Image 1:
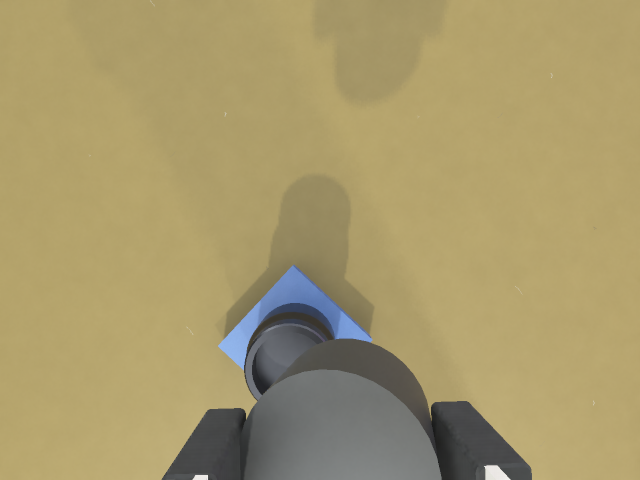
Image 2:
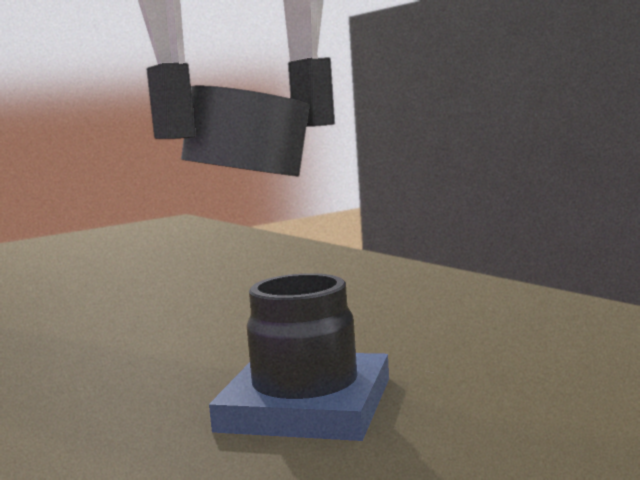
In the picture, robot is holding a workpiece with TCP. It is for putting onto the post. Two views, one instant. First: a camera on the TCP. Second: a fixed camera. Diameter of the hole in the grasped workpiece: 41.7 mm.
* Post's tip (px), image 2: x=297, y=284
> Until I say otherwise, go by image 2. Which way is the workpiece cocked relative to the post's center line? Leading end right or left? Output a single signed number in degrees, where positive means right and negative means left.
-13
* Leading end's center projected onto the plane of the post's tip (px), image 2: x=252, y=296
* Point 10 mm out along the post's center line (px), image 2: x=295, y=261
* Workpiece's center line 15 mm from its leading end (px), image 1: x=342, y=442
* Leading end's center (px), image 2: x=240, y=168
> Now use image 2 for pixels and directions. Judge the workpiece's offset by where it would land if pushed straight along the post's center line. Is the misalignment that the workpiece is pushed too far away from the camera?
No
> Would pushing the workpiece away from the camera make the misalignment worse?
No
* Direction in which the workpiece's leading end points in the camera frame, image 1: [0.23, 0.02, 0.97]
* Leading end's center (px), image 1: x=350, y=415
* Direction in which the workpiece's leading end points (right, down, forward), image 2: [-0.14, 0.99, 0.09]
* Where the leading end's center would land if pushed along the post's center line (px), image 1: x=339, y=358
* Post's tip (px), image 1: x=289, y=369
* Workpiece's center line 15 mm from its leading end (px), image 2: x=245, y=130
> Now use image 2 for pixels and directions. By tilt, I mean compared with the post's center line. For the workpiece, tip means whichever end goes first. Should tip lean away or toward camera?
away
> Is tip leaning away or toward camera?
toward
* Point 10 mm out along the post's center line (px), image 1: x=287, y=378
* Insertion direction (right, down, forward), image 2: [0.07, 0.98, 0.19]
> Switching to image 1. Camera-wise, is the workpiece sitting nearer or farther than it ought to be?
nearer
